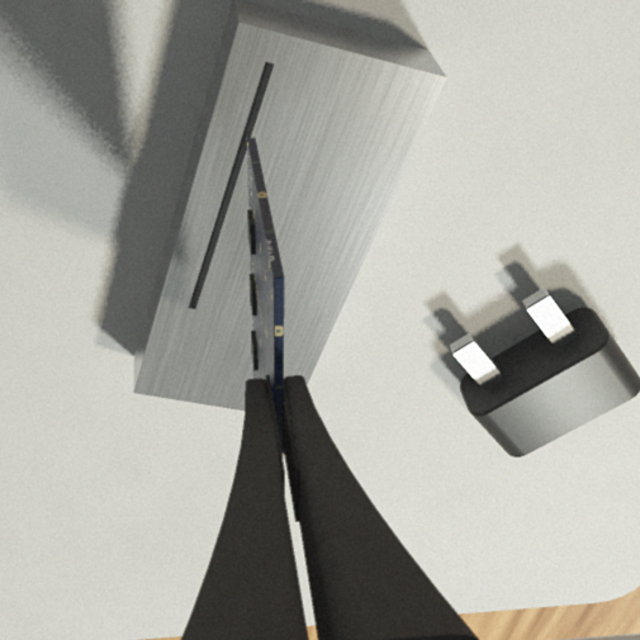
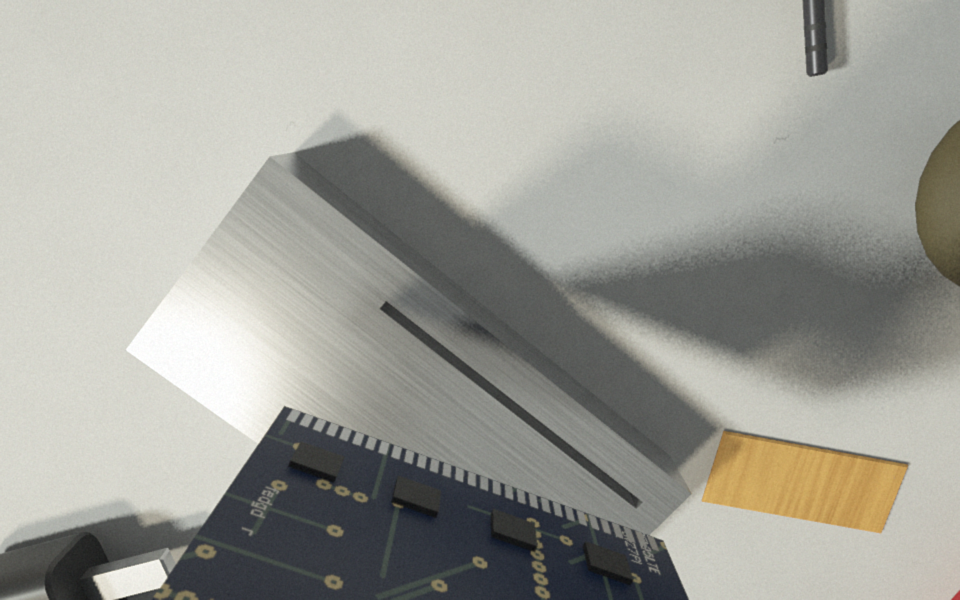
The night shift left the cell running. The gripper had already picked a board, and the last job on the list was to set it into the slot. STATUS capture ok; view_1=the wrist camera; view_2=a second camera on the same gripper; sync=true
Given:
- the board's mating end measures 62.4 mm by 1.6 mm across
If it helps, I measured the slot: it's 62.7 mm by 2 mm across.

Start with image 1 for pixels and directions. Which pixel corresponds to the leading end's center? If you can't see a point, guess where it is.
(254, 277)

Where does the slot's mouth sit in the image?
(226, 198)

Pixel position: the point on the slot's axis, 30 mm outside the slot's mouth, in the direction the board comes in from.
(237, 274)

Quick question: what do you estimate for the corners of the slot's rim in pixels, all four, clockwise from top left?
(264, 65), (273, 67), (196, 307), (188, 305)

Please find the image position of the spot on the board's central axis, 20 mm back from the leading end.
(263, 337)

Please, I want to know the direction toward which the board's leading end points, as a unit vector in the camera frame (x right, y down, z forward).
[-0.06, -0.66, 0.75]

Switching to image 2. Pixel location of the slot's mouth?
(516, 409)

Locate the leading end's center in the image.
(477, 478)

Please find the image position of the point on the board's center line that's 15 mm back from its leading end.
(476, 536)

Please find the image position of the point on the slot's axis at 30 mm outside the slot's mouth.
(527, 496)

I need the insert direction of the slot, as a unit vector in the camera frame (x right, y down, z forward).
[0.00, -0.26, 0.97]

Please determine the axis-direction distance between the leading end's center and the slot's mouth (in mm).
22.6

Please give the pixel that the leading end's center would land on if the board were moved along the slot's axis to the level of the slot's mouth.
(477, 416)

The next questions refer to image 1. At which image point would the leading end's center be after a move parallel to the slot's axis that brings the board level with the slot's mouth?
(245, 221)

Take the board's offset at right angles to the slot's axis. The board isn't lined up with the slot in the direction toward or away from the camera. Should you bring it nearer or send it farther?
Nearer

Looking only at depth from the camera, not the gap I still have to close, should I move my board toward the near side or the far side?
Toward the near side.

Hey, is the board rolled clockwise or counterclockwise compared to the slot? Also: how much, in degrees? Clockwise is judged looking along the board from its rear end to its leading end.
18 degrees counterclockwise

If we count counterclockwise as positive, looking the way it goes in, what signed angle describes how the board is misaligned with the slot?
18°
